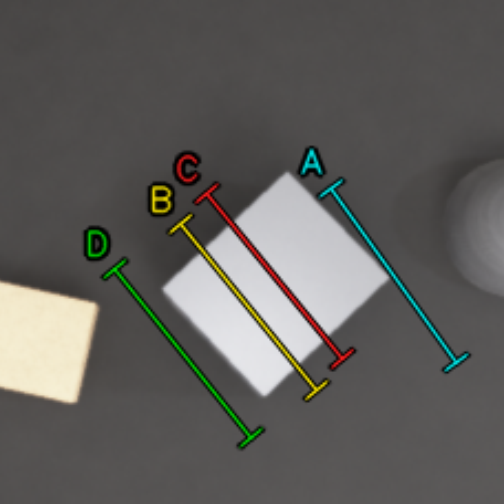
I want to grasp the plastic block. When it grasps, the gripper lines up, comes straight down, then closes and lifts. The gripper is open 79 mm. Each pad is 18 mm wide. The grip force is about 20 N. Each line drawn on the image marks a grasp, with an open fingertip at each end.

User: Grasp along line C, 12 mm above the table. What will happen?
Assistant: It's held firmly, and lifts cleanly.
